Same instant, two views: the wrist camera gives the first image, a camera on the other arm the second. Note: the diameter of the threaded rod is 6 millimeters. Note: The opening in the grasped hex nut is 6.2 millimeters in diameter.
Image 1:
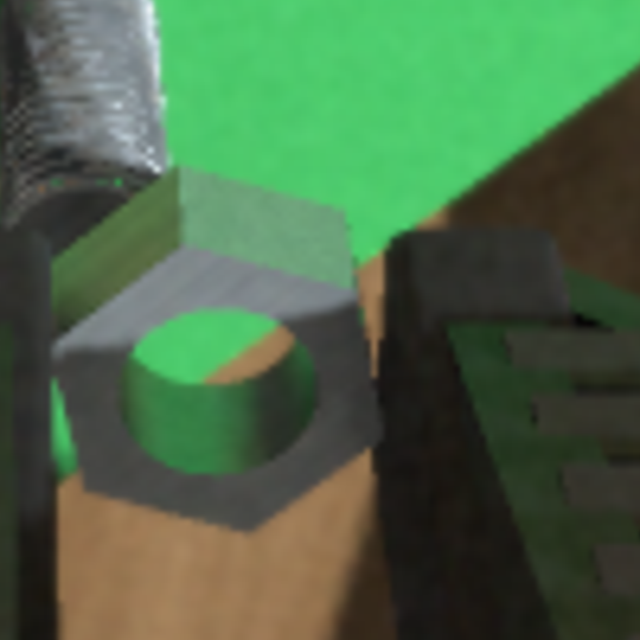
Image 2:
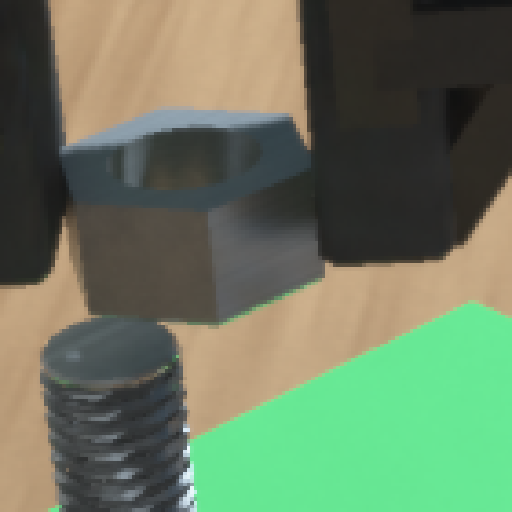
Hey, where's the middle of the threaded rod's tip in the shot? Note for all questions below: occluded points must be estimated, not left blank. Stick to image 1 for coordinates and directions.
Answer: (86, 257)

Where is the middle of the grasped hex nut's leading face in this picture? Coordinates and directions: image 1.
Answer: (209, 305)

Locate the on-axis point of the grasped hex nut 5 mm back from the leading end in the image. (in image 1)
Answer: (217, 391)

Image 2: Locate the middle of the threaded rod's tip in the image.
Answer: (108, 347)

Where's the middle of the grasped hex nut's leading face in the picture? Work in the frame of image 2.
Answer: (196, 272)

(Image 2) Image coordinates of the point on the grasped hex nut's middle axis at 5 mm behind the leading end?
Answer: (184, 159)

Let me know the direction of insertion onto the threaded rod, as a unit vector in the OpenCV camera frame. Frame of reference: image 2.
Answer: [0.12, 0.89, 0.45]

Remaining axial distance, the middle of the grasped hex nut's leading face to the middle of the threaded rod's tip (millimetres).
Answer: 3 mm

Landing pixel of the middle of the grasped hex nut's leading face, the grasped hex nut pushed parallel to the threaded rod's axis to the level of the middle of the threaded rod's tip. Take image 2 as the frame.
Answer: (203, 340)

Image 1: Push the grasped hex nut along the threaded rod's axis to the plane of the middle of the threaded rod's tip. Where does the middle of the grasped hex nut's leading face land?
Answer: (204, 250)

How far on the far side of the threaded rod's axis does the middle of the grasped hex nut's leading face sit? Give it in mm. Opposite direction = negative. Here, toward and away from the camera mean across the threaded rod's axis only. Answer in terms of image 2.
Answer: 0

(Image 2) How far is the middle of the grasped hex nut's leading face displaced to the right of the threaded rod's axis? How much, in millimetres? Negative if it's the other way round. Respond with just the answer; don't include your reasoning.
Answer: 4

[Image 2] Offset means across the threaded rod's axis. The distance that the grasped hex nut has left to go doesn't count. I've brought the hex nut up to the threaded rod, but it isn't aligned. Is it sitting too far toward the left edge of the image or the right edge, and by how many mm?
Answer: The right edge, 4 mm

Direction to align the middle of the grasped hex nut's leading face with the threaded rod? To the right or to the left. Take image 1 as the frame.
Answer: left

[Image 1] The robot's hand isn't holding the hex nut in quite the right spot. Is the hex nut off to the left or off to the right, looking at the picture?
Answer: It's off to the right.
